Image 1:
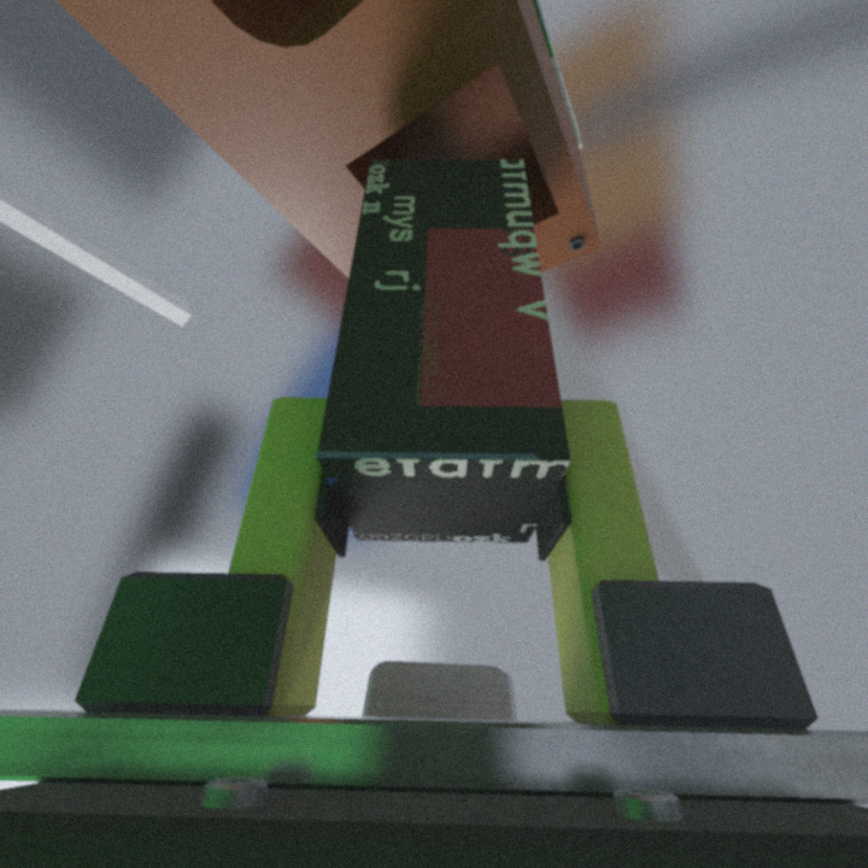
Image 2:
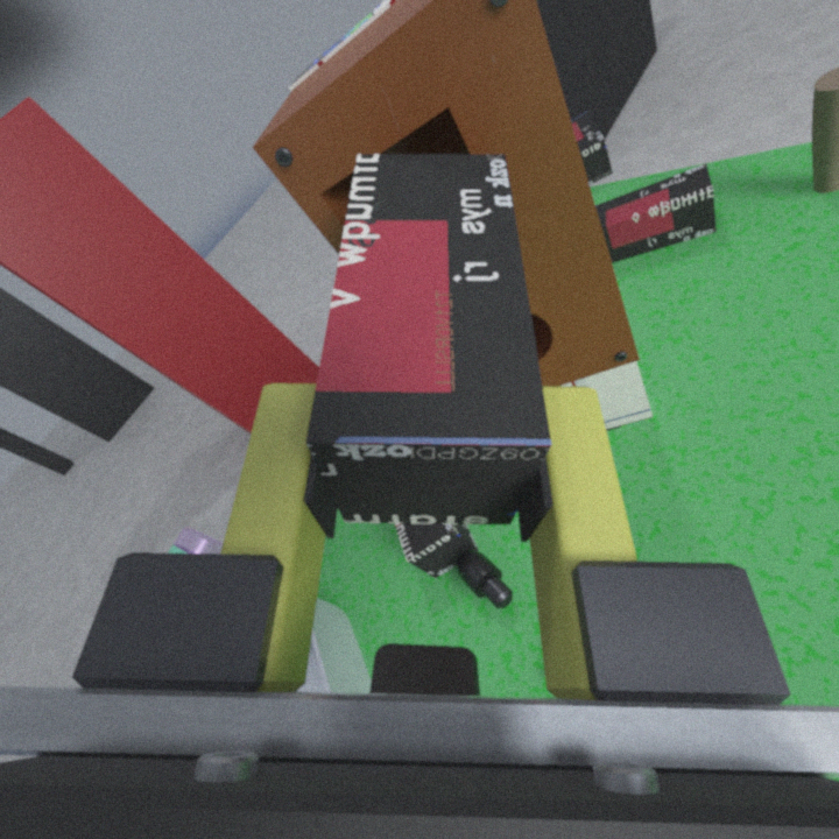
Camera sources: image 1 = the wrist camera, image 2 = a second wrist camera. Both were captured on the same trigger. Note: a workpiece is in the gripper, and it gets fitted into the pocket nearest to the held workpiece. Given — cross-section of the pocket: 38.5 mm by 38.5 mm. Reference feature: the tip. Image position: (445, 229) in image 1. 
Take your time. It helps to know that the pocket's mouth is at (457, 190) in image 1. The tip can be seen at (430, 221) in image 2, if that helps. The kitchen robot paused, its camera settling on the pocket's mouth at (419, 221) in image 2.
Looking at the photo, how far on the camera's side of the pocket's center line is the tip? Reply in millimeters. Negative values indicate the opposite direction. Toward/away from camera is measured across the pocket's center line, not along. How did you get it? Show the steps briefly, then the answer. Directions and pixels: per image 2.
Image 2: tip at (430, 221), pocket at (419, 221)
Image 1: tip at (445, 229), pocket at (457, 190)
Let g be the gap along the axis, d the offset away from image 2's camera, and s the offset to the right in image 2
s ≈ 2.8 mm
In image 2 it looks -0.1 mm out along the axis: 0.46 g + 0.89 d - 0.02 s = -0.1
In image 1 it looks 8.1 mm out along the axis: 0.59 g - 0.8 d - 0.11 s = 8.1
Solving: g = 8.3 mm, d = -4.4 mm
=> 4.4
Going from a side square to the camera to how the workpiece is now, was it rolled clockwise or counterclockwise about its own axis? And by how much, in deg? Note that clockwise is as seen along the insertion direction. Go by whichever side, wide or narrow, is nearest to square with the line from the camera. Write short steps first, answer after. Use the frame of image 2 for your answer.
Across its tip, its midline runs from (366, 221) to (495, 221)
Square to the camera, that would run from (366, 221) to (495, 221)
So it's rolled about 0°
=> 0°
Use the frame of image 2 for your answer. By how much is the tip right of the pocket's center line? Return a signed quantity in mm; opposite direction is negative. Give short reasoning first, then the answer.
Tip at (430, 221), pocket at (419, 221)
Gap along the axis ≈ 8.3 mm
Pushed straight in, it lands at (431, 205)
Its miss has a component of 10.5 px right
Scale that way ≈ 3.72 px/mm
Offset = 10.5 / 3.72 = 2.8 mm
=> 2.8
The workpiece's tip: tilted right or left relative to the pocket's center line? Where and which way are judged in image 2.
Left
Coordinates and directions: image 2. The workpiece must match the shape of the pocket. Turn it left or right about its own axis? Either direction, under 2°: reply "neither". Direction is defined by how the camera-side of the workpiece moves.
Left
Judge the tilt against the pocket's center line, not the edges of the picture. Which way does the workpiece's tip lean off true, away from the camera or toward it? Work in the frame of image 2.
Toward
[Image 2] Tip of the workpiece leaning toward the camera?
Yes
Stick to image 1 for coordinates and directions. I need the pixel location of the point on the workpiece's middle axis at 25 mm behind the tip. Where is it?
(444, 300)
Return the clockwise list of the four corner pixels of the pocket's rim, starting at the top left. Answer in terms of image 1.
(344, 165), (497, 63), (559, 213), (432, 272)
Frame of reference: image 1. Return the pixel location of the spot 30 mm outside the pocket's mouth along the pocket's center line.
(461, 283)
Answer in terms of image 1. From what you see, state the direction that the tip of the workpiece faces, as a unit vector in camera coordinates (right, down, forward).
[0.02, -0.85, 0.53]
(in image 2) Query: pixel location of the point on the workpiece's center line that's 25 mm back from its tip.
(429, 290)
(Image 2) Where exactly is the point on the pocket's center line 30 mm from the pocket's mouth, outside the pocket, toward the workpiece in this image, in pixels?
(414, 286)
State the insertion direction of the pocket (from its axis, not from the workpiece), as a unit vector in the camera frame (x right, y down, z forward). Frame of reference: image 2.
[0.04, -0.79, 0.62]
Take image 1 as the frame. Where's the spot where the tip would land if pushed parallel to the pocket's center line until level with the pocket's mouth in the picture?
(444, 206)
